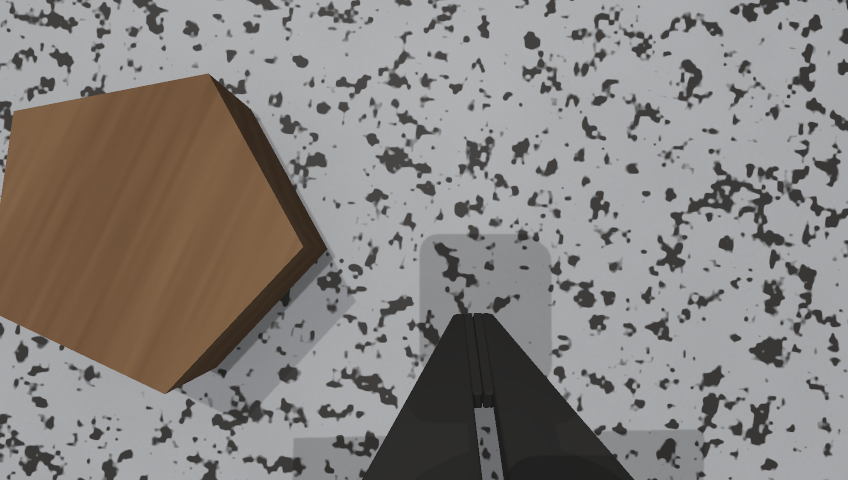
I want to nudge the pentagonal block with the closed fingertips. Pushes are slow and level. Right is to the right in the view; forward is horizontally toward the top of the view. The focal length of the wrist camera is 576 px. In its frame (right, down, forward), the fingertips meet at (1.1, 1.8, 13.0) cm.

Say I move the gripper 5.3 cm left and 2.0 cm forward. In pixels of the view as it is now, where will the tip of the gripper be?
(239, 230)

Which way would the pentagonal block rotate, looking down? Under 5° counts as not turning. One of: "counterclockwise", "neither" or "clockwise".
counterclockwise
